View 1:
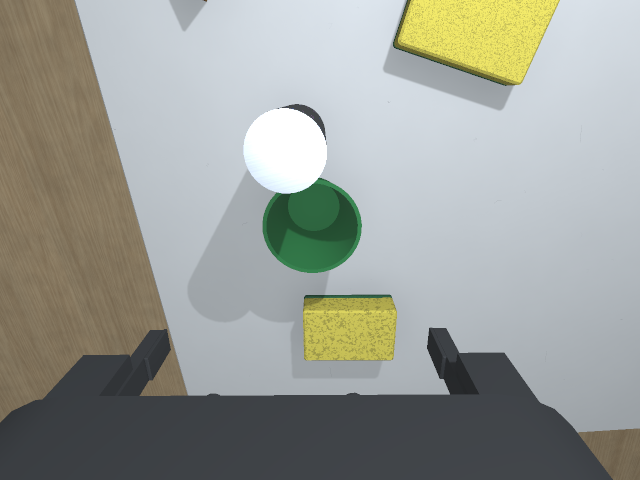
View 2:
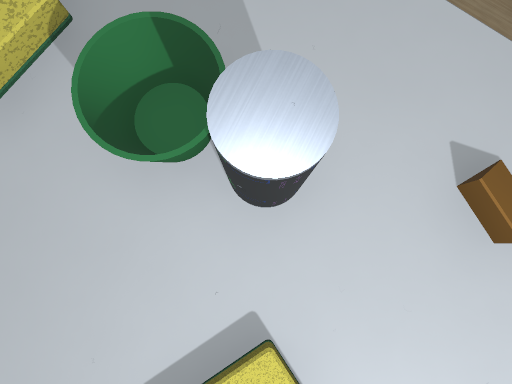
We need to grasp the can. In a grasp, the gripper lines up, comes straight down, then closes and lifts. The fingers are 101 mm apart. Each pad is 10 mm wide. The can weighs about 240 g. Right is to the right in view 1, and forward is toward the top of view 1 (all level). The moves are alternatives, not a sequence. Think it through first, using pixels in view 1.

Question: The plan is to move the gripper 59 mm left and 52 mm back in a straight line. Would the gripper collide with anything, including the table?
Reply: Path of the gripper's tip: (298, 338) to (166, 436)
Height above the table: 252 mm to 252 mm
Nothing is in the way.
Answer: No.

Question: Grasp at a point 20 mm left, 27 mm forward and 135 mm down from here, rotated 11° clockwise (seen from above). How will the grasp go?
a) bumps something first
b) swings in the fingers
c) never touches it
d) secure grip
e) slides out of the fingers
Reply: Open fingertips: (209, 175) and (350, 201)
Their height above the table: 116 mm
Way in: clear.
The fingers overlap it by 18 mm from their tips.
They meet a corner or a slope.
That's too steep for friction to hold.
Answer: e

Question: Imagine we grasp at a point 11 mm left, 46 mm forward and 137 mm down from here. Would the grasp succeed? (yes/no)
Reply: Open fingertips: (220, 162) and (366, 161)
Their height above the table: 115 mm
Way in: clear.
The fingers overlap it by 19 mm from their tips.
Width at the pads: 51 mm
Once gripped, the pads press on it about 10° from head-on.
Weight: about 240 g
Center of mass: (292, 140), 9 mm horizontally from the middle of where it's gripped
The pads can hold that.
Answer: yes

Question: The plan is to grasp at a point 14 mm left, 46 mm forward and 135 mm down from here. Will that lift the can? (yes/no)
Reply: Open fingertips: (215, 163) and (361, 161)
Their height above the table: 116 mm
Way in: clear.
The fingers overlap it by 18 mm from their tips.
Width at the pads: 51 mm
Once gripped, the pads press on it about 10° from head-on.
Weight: about 240 g
Center of mass: (292, 140), 9 mm horizontally from the middle of where it's gripped
The pads can hold that.
Answer: yes

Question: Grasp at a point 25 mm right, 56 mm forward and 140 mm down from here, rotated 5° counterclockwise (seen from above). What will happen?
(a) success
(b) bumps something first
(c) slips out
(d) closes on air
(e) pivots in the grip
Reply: Open fingertips: (272, 153) and (418, 137)
Their height above the table: 112 mm
Way in: a finger hits the can at (267, 165).
Answer: b

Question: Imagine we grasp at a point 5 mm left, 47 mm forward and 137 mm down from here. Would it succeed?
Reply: Open fingertips: (228, 161) and (374, 160)
Their height above the table: 114 mm
Way in: clear.
The fingers overlap it by 20 mm from their tips.
Width at the pads: 53 mm
Once gripped, the pads press on it about 10° from head-on.
Weight: about 240 g
Center of mass: (292, 140), 8 mm horizontally from the middle of where it's gripped
The pads can hold that.
Answer: Yes

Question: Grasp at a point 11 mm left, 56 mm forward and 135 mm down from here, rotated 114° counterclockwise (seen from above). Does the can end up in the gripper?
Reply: Open fingertips: (257, 72) and (322, 212)
Their height above the table: 117 mm
Way in: clear.
The fingers overlap it by 17 mm from their tips.
Width at the pads: 52 mm
Once gripped, the pads press on it head-on.
Weight: about 240 g
Center of mass: (292, 140), 4 mm horizontally from the middle of where it's gripped
The pads can hold that.
Answer: Yes

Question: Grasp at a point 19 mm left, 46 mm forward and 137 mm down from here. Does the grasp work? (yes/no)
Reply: Open fingertips: (208, 163) and (354, 161)
Their height above the table: 115 mm
Way in: clear.
The fingers overlap it by 19 mm from their tips.
Width at the pads: 51 mm
Once gripped, the pads press on it about 15° from head-on.
Weight: about 240 g
Center of mass: (292, 140), 9 mm horizontally from the middle of where it's gripped
The pads can hold that.
Answer: yes
